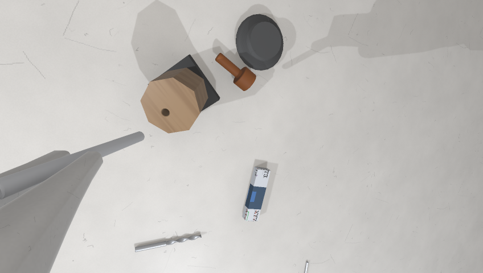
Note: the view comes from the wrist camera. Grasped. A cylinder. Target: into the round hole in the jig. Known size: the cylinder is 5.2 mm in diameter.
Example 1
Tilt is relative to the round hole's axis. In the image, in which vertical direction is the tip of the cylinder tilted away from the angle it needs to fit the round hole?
Down
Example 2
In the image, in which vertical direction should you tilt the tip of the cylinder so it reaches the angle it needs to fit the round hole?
Up
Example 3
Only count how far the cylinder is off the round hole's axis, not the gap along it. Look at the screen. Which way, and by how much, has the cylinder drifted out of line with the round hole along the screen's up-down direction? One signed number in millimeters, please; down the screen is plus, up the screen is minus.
-3 mm
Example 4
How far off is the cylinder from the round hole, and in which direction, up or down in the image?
3 mm up
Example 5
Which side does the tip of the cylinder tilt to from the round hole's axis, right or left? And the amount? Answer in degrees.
Right, 6 degrees
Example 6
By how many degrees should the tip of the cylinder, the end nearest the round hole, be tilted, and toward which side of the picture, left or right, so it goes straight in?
6° to the left
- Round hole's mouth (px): [165, 112]
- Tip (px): [140, 136]
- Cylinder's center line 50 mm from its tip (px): [53, 168]
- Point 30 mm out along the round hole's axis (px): [149, 130]
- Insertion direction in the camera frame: [0.02, -0.45, 0.89]
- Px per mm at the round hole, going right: 1.4
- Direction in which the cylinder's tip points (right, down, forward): [0.12, -0.23, 0.97]
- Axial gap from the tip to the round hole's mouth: 44 mm
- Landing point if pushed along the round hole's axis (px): [166, 108]
